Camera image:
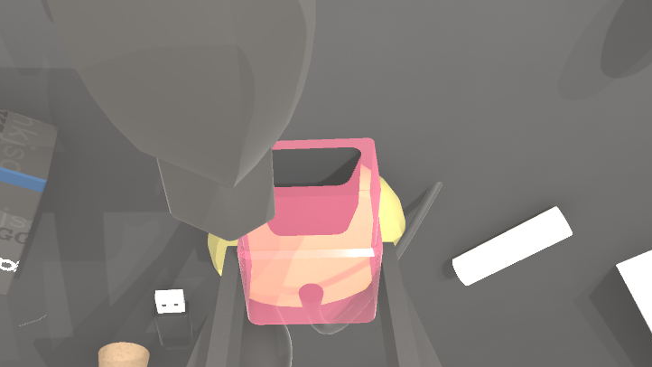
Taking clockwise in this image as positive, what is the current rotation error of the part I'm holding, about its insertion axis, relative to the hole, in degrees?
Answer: +31°

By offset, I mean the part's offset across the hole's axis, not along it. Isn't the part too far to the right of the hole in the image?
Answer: No

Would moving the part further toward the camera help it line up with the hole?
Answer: No
